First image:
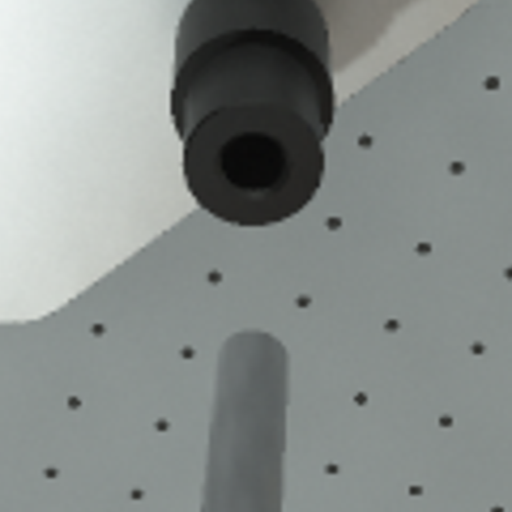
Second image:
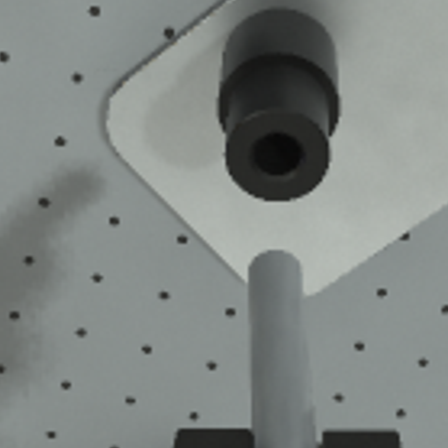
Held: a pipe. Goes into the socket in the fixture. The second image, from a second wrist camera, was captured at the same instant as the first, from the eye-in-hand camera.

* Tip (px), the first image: (252, 360)
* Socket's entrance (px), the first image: (253, 165)
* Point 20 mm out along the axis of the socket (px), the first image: (253, 247)
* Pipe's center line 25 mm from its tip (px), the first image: (241, 507)
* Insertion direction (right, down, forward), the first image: [-0.01, -0.49, 0.87]
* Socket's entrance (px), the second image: (277, 157)
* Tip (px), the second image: (275, 272)
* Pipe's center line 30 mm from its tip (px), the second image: (282, 410)
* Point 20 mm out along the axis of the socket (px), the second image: (275, 220)
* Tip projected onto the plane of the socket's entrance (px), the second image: (278, 140)
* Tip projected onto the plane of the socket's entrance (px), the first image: (251, 187)
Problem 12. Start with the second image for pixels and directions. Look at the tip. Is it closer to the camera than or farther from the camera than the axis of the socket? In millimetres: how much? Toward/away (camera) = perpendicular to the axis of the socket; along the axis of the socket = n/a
Closer, 3.0 mm
